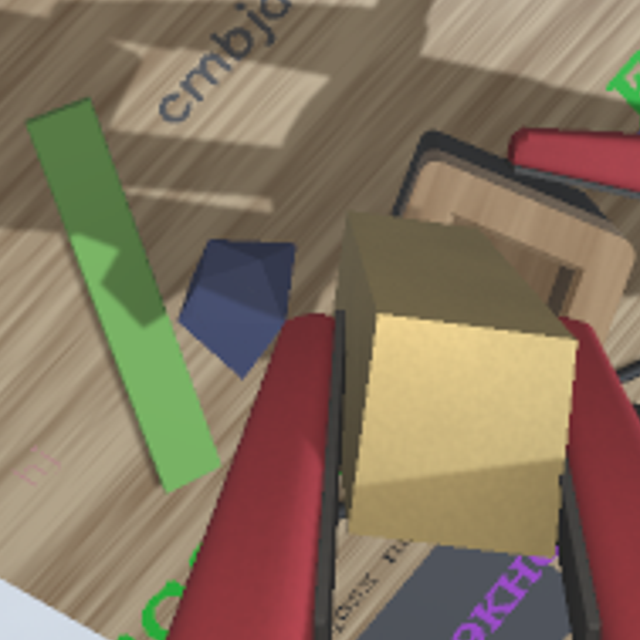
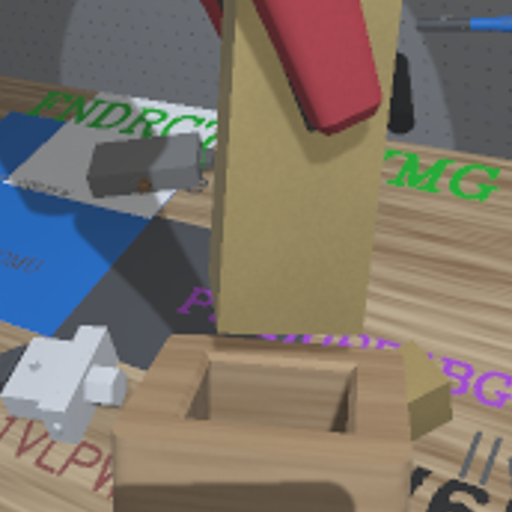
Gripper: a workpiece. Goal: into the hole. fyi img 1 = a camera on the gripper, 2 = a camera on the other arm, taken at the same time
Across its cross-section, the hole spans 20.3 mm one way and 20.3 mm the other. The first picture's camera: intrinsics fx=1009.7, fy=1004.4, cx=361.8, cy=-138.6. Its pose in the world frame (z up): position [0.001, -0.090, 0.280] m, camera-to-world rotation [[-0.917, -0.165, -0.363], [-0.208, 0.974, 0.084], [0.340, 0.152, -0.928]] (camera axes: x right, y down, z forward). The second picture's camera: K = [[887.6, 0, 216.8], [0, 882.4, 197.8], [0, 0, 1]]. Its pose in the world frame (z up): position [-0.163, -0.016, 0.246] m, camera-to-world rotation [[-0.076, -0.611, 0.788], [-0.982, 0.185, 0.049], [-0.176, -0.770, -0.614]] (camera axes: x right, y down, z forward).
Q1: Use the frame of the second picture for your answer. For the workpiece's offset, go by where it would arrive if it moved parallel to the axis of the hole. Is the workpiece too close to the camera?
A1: No.
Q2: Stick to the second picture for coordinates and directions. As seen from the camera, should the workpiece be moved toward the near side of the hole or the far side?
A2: near
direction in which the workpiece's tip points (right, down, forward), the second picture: [-0.05, 0.94, 0.32]
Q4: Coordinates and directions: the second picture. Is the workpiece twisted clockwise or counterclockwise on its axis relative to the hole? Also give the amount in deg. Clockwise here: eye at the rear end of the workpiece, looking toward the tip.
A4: counterclockwise, 14°
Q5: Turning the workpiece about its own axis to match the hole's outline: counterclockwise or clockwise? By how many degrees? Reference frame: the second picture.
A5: clockwise, 14°
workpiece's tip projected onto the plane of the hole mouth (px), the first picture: (404, 275)
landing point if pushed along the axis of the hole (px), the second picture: (278, 349)
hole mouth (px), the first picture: (491, 308)
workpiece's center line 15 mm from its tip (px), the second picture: (288, 207)
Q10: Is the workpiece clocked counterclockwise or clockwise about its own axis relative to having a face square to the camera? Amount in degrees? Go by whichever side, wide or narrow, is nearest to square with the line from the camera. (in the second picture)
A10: counterclockwise, 10°
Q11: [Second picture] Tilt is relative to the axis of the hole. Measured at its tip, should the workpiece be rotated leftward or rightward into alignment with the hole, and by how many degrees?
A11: Rightward, 3°
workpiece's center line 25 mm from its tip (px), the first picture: (426, 342)
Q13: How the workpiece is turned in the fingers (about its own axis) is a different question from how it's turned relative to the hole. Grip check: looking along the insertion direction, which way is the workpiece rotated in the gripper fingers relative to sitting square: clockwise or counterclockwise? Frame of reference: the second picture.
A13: Clockwise
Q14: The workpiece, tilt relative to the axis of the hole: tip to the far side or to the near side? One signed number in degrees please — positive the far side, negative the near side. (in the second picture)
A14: 7
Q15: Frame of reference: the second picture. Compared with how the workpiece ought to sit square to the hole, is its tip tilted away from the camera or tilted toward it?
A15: Away from the camera
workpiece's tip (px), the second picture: (280, 302)
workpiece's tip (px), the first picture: (403, 288)
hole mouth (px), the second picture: (272, 388)
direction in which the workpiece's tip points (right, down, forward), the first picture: [-0.07, 0.15, 0.99]
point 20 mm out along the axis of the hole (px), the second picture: (277, 244)
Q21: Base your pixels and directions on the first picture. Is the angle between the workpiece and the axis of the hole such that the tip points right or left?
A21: left
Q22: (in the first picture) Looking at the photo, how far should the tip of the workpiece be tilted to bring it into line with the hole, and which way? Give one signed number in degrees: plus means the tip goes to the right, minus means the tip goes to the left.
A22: 7°
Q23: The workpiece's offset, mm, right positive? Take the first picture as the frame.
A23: -12.9 mm
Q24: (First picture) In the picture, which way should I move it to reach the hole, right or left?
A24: right
